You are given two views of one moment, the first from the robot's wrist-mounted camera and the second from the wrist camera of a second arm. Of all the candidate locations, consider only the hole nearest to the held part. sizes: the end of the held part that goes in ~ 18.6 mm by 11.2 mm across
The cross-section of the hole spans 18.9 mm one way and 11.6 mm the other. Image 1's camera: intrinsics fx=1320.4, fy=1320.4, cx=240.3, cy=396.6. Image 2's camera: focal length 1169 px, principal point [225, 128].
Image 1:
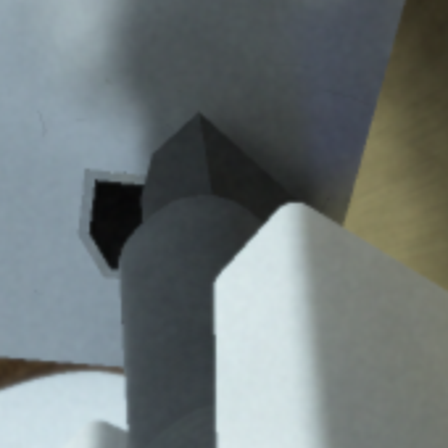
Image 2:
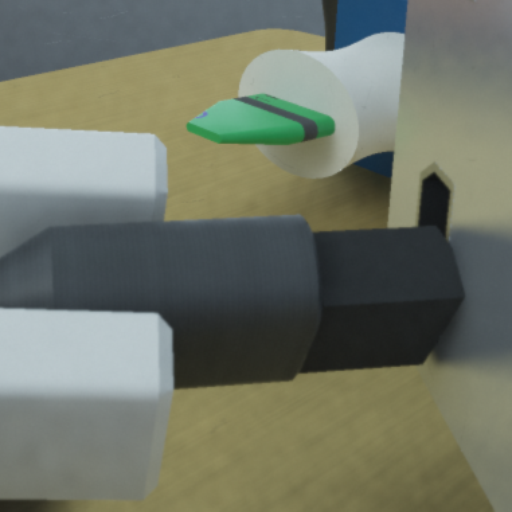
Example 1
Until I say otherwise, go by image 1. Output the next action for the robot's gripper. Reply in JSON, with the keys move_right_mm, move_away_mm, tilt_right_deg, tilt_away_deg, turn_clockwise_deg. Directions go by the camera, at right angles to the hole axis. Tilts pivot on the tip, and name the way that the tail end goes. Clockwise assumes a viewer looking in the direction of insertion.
{"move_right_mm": -5.1, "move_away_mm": 4.3, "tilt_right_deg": -2, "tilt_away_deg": 3, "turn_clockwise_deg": -37}
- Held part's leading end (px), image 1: [221, 200]
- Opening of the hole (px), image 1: [176, 233]
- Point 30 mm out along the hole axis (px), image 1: [187, 425]
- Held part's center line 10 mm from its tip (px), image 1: [230, 252]
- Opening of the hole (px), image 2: [430, 244]
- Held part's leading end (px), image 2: [434, 291]
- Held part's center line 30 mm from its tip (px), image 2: [194, 305]
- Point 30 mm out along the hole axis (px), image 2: [195, 245]
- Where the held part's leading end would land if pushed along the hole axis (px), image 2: [439, 291]
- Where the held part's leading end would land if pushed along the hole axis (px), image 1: [221, 196]
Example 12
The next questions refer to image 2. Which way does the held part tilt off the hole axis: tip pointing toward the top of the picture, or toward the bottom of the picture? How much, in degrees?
Up, 3°
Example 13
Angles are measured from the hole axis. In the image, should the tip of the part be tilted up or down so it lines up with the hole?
down
